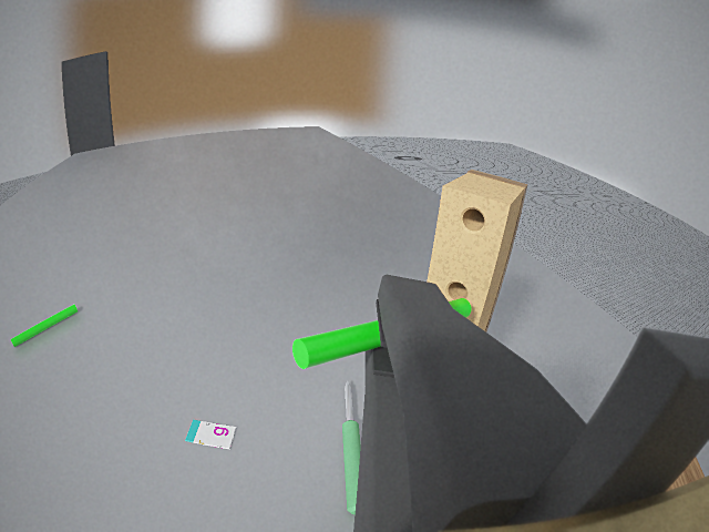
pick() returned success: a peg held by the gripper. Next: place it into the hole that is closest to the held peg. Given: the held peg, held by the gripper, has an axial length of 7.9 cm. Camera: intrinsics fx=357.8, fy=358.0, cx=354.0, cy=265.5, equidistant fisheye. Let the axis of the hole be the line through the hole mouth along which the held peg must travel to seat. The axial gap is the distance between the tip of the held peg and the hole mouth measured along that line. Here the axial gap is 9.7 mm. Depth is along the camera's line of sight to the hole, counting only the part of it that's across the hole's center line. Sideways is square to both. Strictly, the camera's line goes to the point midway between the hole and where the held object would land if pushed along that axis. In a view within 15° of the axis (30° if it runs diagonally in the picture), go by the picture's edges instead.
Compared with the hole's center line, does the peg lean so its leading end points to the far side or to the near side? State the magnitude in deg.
Far side, 6°

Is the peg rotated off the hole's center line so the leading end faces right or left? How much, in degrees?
Right, 20°

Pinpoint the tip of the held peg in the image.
(462, 308)

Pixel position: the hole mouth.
(456, 292)

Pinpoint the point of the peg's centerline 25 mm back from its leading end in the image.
(426, 319)

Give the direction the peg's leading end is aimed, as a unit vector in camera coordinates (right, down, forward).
[0.77, -0.08, 0.64]

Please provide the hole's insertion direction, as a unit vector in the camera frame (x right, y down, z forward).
[0.58, -0.38, 0.72]

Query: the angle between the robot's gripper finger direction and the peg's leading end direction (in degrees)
51°
